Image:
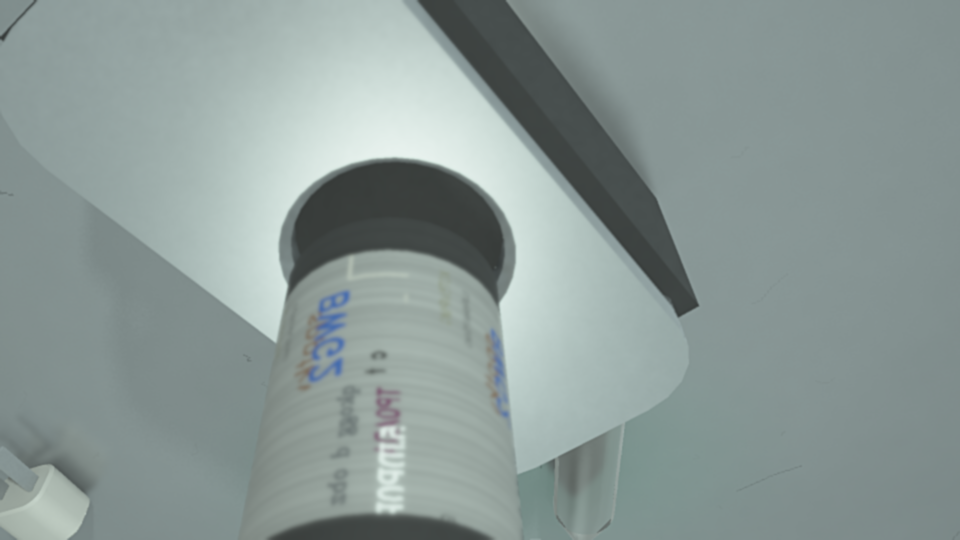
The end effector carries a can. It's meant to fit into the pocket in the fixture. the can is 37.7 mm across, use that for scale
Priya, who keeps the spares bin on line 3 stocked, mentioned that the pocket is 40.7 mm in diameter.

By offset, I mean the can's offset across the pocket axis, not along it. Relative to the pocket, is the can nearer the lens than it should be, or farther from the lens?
Farther
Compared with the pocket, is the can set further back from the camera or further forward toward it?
Further back
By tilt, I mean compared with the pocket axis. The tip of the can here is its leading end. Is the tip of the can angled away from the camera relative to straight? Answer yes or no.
no
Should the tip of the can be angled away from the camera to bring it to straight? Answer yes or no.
yes
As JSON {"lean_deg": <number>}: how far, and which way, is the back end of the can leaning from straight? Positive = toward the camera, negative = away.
{"lean_deg": -3}
